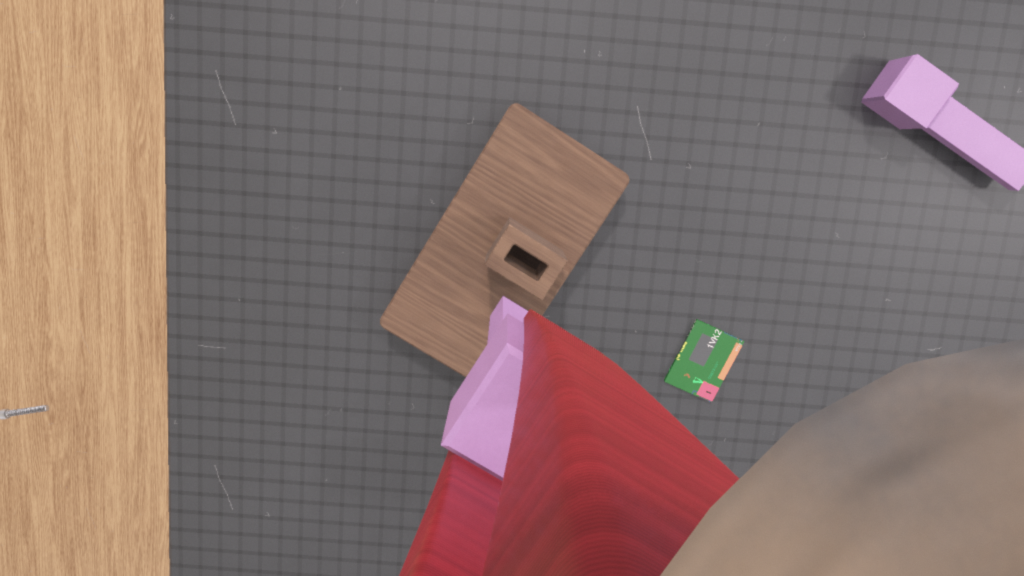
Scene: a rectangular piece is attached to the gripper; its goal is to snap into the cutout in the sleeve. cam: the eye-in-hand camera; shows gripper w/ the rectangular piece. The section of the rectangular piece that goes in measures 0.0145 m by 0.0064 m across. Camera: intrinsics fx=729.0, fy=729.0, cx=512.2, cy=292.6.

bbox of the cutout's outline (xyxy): [503, 243, 548, 282]
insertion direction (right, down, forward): [0.00, -0.20, 0.98]
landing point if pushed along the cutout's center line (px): x=517, y=266
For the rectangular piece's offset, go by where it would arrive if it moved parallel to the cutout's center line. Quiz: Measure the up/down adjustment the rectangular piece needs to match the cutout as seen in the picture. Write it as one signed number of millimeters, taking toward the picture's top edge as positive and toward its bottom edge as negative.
+1.3 mm
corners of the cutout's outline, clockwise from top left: x=513, y=243, x=548, y=265, x=537, y=282, x=503, y=260
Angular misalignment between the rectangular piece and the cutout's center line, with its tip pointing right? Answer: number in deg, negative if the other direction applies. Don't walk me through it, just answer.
0
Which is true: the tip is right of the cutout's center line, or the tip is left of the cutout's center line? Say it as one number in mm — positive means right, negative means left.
-3.1
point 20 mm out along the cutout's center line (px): x=526, y=271
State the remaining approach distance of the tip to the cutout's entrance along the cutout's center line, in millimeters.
Unclear when looking along the axis: roughly 79 to 107 mm. A side view would settle it.
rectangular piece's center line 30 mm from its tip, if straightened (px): x=521, y=352
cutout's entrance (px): x=525, y=263
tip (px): x=520, y=320
